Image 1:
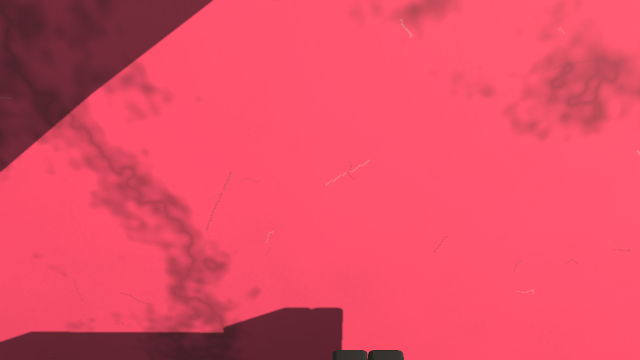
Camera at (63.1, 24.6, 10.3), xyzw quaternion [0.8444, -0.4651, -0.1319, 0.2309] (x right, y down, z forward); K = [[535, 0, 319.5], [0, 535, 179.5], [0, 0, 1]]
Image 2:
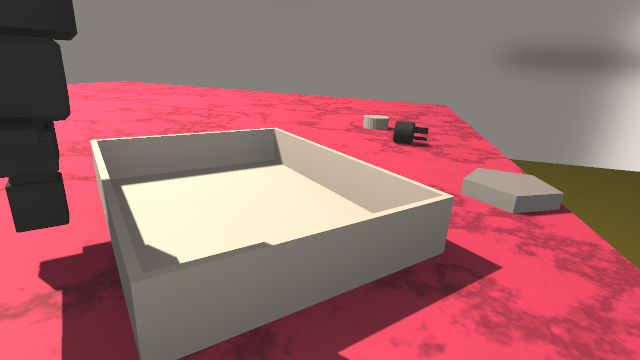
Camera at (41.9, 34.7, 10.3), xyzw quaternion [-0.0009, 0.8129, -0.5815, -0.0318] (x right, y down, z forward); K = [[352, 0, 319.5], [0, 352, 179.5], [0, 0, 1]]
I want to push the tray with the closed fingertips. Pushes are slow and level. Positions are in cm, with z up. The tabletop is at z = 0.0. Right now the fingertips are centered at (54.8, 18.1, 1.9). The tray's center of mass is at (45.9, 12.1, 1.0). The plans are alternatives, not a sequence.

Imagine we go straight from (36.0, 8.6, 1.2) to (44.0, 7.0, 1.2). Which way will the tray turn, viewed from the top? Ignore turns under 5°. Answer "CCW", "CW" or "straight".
CCW

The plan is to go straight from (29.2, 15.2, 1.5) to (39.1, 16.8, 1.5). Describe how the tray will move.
It slides, and turns clockwise by about 20° (seen from above).

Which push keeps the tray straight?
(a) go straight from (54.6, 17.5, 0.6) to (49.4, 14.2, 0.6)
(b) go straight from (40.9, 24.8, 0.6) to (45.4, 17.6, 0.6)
(a)

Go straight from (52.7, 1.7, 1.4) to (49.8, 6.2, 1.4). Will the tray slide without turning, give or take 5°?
Yes.

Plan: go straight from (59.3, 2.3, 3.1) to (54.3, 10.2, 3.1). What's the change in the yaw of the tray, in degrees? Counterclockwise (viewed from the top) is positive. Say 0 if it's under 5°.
11

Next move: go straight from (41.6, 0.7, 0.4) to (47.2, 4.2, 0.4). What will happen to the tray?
It slides, and turns counterclockwise by about 20° (seen from above).
